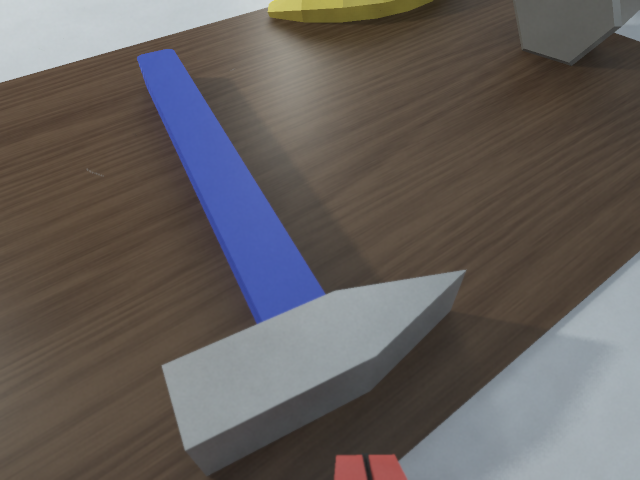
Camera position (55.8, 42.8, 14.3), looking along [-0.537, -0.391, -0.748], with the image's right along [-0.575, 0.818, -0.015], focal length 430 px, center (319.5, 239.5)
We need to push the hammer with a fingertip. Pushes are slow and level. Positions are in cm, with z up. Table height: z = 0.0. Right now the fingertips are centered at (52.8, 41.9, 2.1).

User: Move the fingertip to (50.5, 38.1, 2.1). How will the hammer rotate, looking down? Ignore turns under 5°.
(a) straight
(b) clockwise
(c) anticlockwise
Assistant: a
